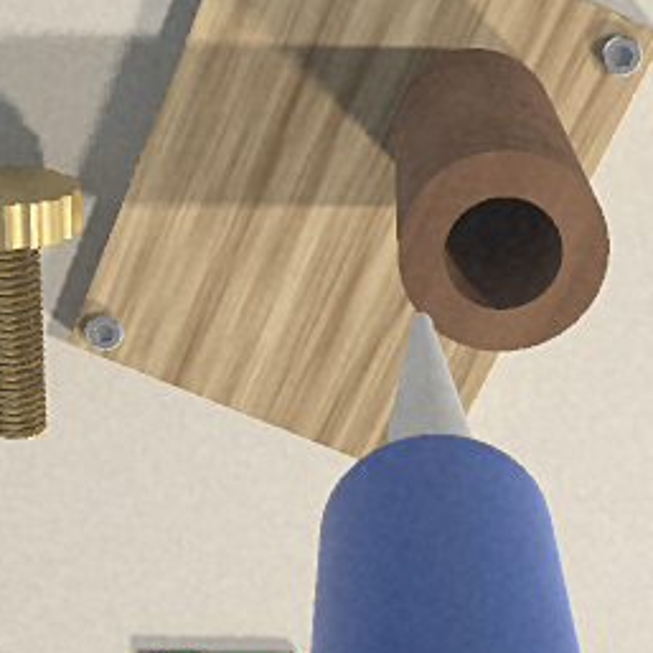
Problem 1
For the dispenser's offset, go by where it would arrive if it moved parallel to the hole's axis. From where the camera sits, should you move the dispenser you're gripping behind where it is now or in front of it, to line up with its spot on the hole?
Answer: Behind
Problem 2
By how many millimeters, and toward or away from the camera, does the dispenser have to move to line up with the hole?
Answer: 4.2 mm away from the camera.
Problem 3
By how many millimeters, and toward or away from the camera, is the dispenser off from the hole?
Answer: 4.2 mm toward the camera.
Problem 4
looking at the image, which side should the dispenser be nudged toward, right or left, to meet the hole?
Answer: right
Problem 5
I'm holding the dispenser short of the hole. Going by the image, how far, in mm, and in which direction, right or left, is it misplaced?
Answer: 10.8 mm, left
